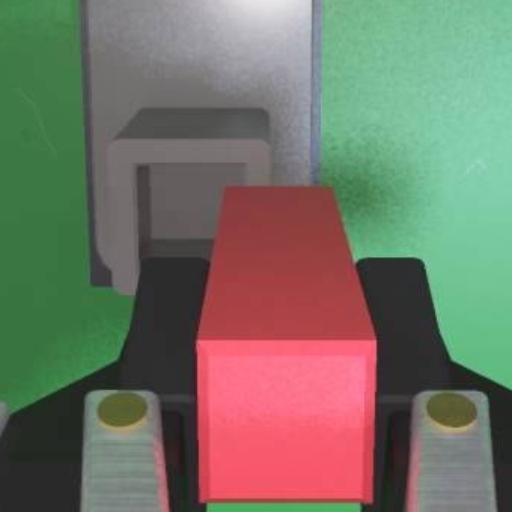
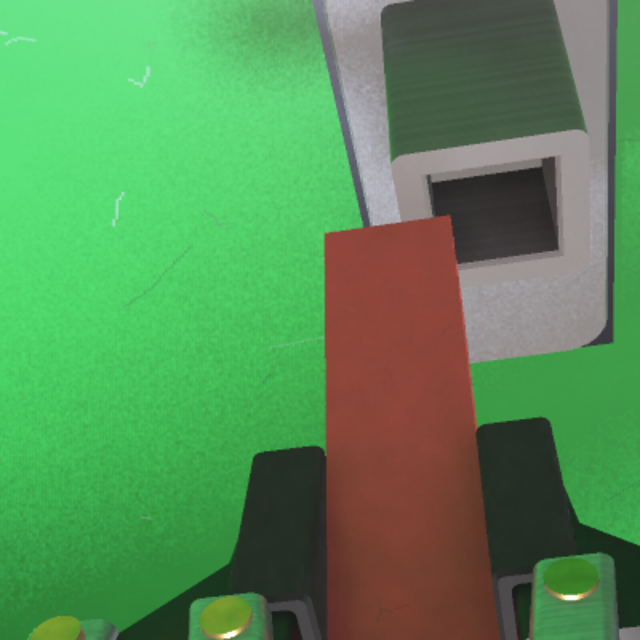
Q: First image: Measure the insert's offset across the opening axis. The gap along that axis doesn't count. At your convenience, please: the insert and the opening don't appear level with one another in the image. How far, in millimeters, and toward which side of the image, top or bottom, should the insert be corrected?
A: Toward the top, 1 mm
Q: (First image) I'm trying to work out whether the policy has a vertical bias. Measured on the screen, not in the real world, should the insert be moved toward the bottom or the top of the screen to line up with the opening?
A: Top
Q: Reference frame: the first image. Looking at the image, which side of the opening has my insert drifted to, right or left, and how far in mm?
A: Right, 14 mm
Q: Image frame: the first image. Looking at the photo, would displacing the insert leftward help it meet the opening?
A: Yes
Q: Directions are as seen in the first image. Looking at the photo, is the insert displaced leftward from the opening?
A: No
